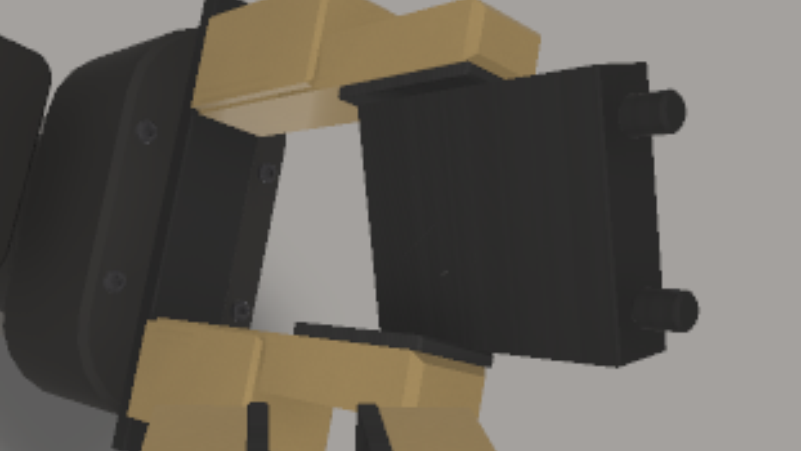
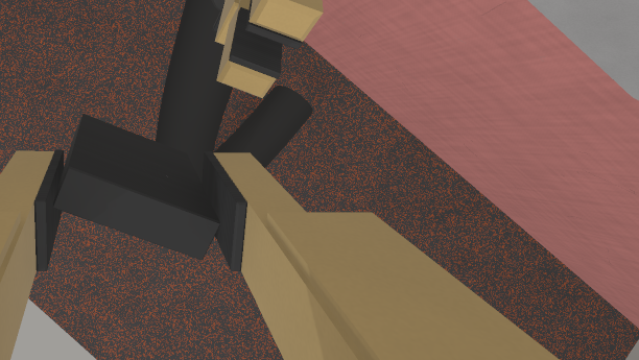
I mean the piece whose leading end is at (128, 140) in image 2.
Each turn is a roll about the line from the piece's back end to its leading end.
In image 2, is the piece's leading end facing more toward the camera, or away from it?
Away
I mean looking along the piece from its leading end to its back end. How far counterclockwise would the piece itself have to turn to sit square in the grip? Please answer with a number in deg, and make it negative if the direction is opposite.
-21
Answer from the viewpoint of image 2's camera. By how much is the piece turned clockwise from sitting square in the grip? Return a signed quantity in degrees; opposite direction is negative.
21
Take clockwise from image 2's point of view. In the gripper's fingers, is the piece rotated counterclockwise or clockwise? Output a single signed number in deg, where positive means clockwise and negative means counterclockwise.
21
